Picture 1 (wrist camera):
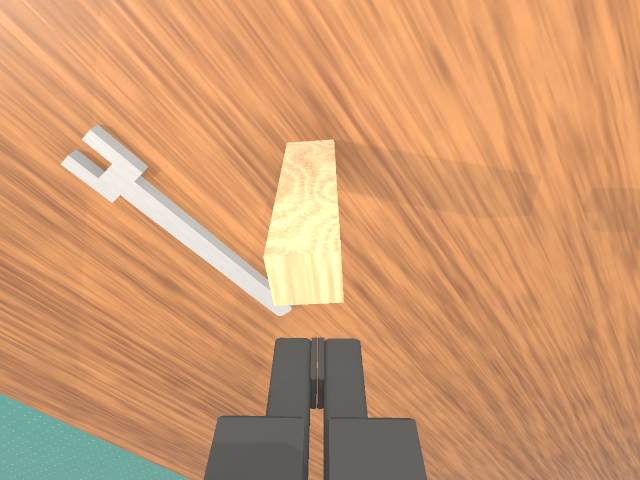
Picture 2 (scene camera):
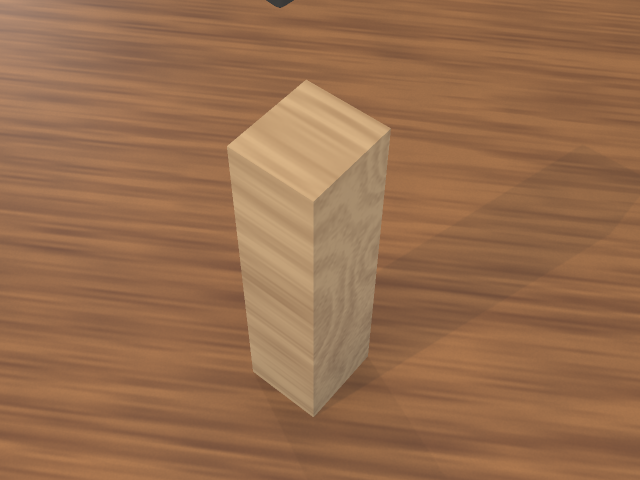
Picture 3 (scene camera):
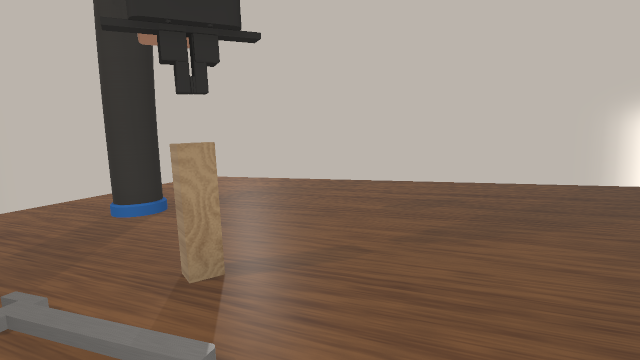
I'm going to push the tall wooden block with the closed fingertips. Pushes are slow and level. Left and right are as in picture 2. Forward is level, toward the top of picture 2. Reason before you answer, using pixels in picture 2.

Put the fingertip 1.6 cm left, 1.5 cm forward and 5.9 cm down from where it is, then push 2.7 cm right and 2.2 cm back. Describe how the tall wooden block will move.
Center of mass: (310, 270)
Path: (247, 106) to (341, 163)
The push is 10.8 cm up, and the edge of the base is 1.6 cm past the center of mass.
Tipping takes table friction over about 0.1, and most tables have more.
Answer: It starts to tip over.
